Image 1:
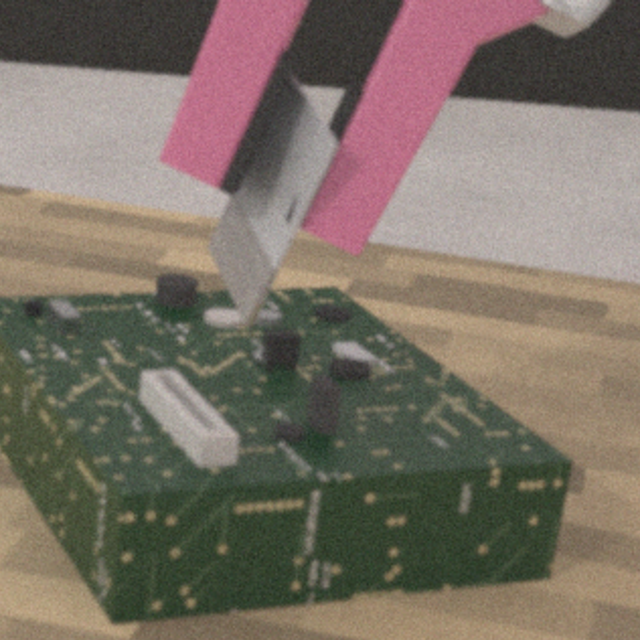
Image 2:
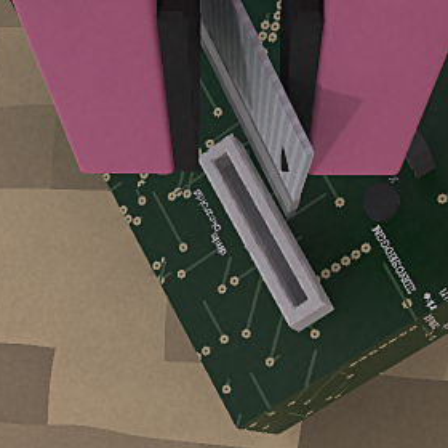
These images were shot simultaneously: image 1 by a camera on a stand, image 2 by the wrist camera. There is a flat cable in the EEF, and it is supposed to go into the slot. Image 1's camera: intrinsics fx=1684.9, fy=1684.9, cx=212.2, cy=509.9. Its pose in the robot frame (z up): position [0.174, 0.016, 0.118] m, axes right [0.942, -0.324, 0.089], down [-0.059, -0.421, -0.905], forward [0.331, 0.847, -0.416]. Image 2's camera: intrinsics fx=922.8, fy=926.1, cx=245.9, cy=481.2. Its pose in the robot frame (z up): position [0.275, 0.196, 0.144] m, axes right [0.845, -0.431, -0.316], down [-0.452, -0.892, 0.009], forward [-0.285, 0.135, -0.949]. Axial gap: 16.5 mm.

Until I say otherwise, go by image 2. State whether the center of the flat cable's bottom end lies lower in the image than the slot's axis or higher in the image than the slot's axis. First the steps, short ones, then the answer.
Leading end at (246,126), slot at (259,228)
Gap along the axis ≈ 16.5 mm
Pushed straight in, it lands at (286,171)
Its miss has a component of 54.6 px up in the image
Scale that way ≈ 7.56 px/mm
Offset = 54.6 / 7.56 = 7.2 mm
Answer: higher

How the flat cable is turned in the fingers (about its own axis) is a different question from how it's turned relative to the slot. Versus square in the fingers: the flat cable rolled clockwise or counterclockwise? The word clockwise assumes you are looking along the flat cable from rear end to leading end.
counterclockwise

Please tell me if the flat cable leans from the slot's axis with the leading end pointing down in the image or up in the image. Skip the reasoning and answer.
up

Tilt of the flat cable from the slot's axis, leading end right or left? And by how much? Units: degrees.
19° left

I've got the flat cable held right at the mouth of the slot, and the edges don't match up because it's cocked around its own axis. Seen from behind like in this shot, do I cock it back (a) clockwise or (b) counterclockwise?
b

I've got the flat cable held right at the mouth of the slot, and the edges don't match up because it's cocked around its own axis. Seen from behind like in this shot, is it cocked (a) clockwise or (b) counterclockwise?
a
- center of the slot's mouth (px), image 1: (188,400)
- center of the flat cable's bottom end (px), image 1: (228,285)
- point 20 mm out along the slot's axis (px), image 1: (199,273)
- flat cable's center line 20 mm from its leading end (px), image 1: (282,171)
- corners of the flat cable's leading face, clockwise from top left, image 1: (207,247), (213,248), (252,327), (245,325)
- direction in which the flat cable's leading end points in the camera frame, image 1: [-0.39, 0.76, 0.52]
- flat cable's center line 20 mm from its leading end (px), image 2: (248,70)
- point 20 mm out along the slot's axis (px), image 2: (206,183)
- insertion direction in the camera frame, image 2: [0.32, -0.01, 0.95]
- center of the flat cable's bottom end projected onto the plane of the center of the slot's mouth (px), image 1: (219,387)

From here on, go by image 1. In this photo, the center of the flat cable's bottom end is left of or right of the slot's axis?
right

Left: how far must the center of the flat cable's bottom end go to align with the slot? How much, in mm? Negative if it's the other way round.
4.5

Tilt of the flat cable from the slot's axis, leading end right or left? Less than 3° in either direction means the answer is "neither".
left
